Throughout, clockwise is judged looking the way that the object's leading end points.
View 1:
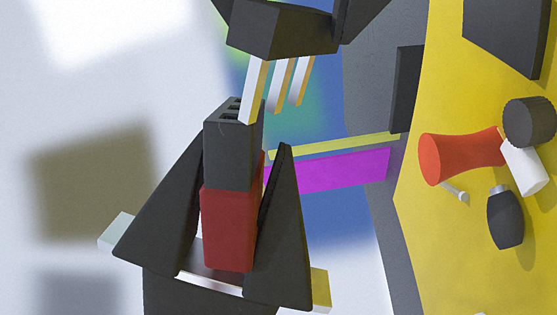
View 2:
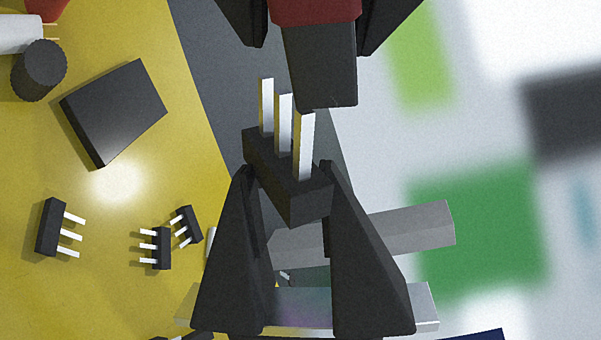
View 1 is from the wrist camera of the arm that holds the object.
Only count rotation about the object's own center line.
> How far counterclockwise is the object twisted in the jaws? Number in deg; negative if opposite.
-33
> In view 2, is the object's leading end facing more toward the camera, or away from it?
toward
